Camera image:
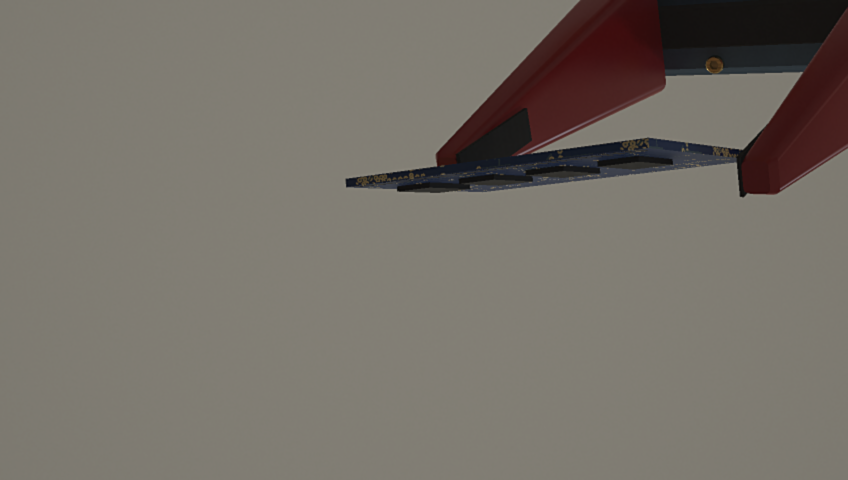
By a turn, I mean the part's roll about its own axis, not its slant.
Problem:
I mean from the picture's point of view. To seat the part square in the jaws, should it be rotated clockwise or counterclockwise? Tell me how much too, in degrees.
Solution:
clockwise, 7°
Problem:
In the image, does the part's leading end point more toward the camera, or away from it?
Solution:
toward
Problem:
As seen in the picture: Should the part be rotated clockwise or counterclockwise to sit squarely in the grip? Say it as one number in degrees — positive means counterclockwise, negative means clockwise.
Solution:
-7
